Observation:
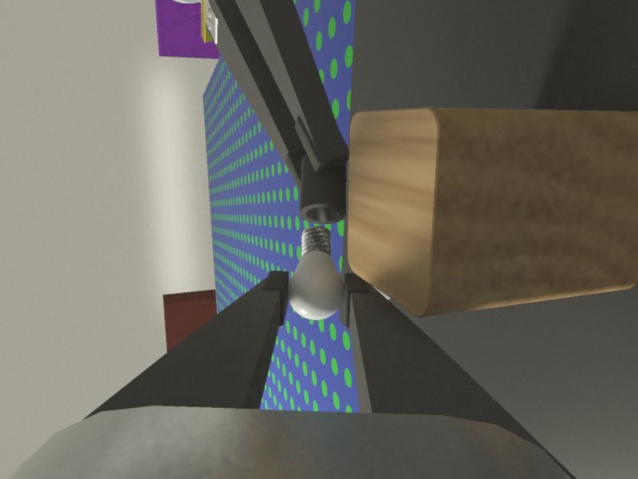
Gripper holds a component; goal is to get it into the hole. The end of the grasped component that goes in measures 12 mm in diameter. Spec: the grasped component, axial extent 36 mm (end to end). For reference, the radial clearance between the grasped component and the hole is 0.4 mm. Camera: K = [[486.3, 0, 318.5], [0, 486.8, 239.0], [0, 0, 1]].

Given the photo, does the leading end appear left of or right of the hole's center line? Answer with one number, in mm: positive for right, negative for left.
-2
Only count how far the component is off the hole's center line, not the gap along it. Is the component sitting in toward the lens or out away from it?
out
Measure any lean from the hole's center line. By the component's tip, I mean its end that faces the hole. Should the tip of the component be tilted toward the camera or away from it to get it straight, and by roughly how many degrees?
Toward the camera, 9°
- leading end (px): [316, 233]
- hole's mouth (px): [322, 214]
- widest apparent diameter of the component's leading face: 29 px
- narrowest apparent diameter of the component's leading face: 15 px
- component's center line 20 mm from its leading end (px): [316, 277]
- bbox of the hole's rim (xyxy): [306, 207, 338, 221]
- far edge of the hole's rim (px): [322, 221]
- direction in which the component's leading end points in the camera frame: [0.01, -0.85, 0.53]
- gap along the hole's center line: 5 mm
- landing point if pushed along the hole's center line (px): [317, 222]
